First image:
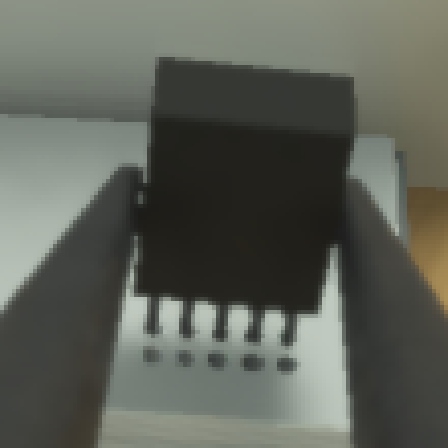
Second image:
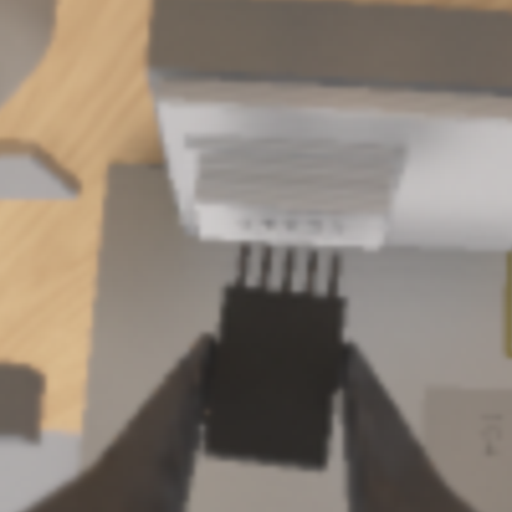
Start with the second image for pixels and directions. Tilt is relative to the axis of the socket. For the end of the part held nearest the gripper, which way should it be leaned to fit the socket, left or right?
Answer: right
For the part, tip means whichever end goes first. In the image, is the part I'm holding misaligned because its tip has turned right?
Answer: Yes
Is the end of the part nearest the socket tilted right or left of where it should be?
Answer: right
